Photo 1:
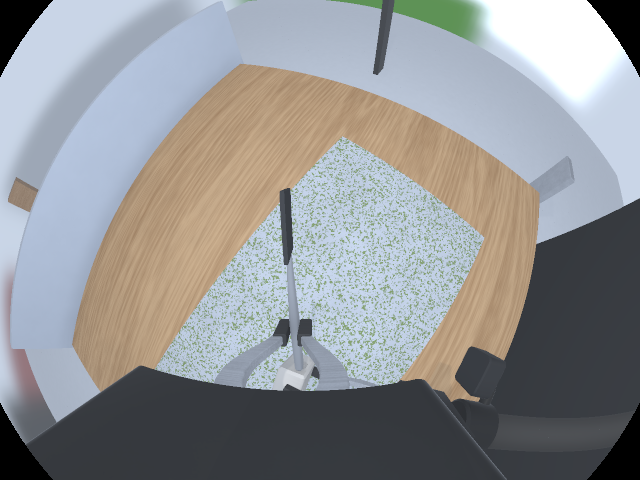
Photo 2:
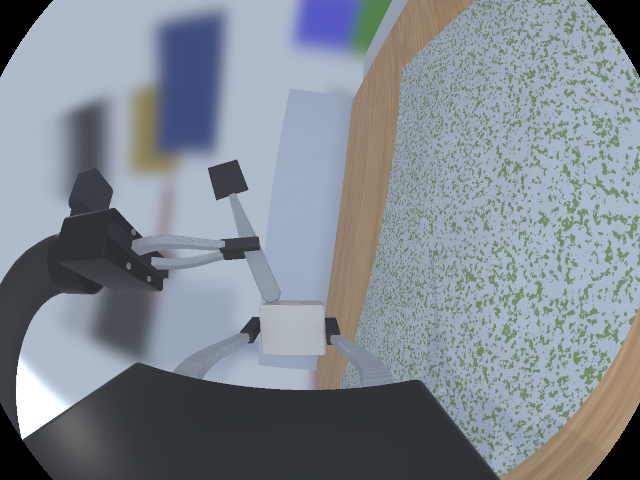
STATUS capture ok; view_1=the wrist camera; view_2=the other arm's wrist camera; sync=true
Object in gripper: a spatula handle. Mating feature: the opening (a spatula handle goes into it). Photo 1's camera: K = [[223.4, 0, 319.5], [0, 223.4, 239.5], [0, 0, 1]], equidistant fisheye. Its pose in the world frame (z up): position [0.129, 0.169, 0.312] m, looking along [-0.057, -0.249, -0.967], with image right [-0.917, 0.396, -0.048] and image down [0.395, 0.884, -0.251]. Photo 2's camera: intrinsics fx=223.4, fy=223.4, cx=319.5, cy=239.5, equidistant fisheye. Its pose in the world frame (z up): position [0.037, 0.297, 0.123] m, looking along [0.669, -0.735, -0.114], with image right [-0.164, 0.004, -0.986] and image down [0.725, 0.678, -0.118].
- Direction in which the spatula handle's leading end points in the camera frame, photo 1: [0.02, 0.96, 0.27]
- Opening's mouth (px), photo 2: (289, 303)

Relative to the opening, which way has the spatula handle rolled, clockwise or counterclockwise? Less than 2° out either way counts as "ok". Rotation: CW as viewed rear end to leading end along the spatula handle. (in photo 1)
Counterclockwise

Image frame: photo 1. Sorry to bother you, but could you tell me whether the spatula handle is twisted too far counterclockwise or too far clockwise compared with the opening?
Counterclockwise
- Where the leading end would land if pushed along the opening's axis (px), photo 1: (299, 369)

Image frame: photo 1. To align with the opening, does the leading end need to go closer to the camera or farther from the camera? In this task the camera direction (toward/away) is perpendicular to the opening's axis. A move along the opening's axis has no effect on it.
Farther

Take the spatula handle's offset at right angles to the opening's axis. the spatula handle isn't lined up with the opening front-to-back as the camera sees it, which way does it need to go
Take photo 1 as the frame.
back, away from the camera
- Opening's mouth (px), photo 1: (301, 364)
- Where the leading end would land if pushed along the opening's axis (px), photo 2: (274, 303)
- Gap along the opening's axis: 2 mm
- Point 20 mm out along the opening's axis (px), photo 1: (307, 344)
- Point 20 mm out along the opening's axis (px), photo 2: (288, 275)

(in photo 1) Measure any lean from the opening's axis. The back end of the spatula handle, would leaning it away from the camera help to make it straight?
Yes

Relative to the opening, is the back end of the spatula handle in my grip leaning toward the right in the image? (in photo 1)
No
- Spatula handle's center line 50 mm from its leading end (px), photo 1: (294, 320)
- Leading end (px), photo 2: (274, 300)
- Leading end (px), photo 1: (299, 367)

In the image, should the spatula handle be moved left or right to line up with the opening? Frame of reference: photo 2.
Right
